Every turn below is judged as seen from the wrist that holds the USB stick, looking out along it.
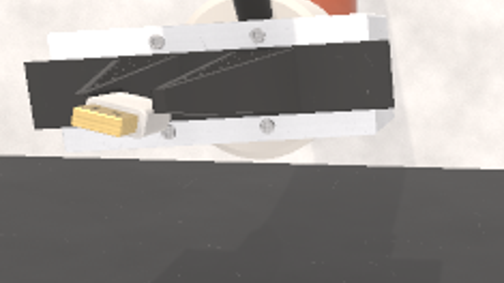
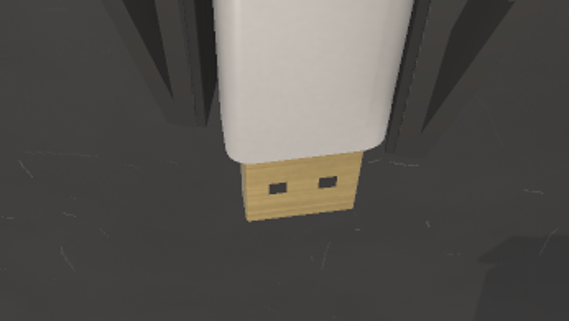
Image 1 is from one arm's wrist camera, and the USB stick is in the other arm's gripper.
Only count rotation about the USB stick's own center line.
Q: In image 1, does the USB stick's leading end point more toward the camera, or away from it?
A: toward

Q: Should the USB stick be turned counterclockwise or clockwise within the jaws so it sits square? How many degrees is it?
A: 17° clockwise

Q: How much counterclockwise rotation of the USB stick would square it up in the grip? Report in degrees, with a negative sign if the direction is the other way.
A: -17
